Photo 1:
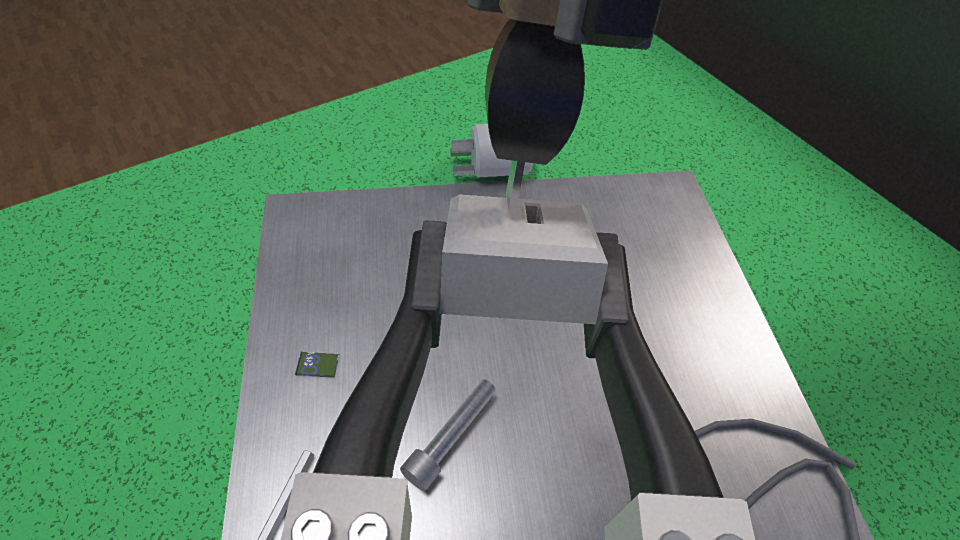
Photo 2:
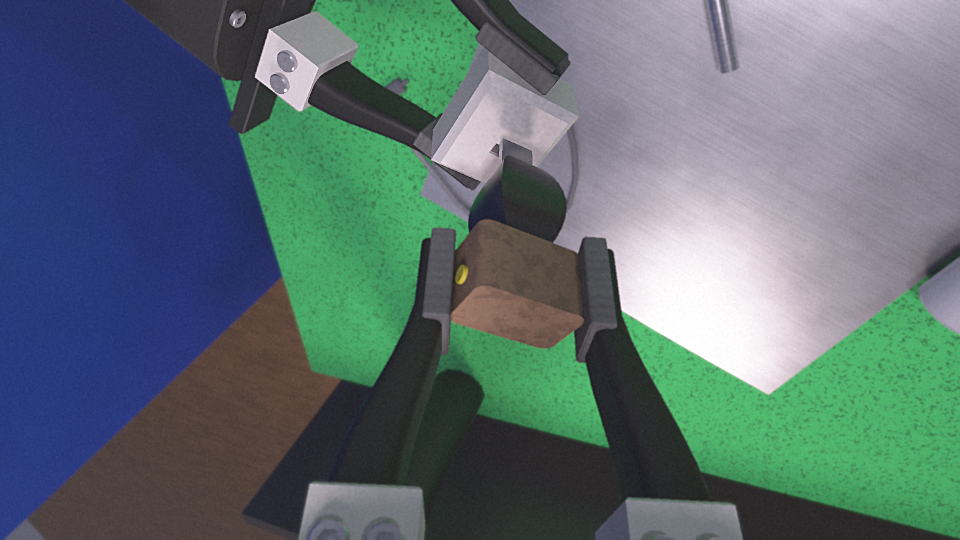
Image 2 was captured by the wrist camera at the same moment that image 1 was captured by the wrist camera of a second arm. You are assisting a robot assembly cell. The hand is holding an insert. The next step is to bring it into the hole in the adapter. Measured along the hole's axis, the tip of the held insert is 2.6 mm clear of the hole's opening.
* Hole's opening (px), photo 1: (533, 212)
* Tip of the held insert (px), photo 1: (510, 202)
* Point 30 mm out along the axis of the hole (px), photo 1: (551, 66)
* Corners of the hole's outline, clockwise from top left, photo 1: (525, 203), (538, 204), (541, 223), (528, 222)
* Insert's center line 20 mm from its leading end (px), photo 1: (527, 106)
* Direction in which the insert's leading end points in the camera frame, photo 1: [-0.14, 0.86, 0.48]
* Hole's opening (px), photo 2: (510, 155)
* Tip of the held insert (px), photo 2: (515, 146)
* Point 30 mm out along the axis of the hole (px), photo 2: (515, 236)
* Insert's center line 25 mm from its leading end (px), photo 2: (516, 218)
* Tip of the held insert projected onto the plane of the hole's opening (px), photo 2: (515, 139)
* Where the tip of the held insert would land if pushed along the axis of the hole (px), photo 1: (509, 214)

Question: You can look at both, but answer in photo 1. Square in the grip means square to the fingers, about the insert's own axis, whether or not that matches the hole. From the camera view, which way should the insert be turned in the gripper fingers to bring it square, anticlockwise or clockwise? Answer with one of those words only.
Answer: anticlockwise

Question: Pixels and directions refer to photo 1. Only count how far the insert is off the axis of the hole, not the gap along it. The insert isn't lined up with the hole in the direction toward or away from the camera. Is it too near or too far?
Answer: Too near
